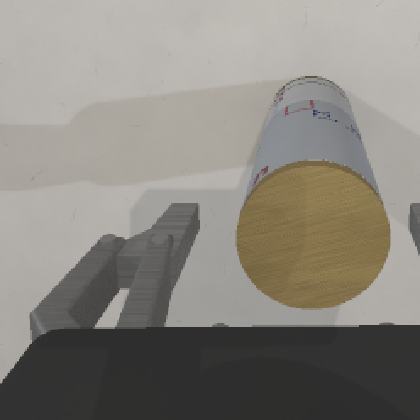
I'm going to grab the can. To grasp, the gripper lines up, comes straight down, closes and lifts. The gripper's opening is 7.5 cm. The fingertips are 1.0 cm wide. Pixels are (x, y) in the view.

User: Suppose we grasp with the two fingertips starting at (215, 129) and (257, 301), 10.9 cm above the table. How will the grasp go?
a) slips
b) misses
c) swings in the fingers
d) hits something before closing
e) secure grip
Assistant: a
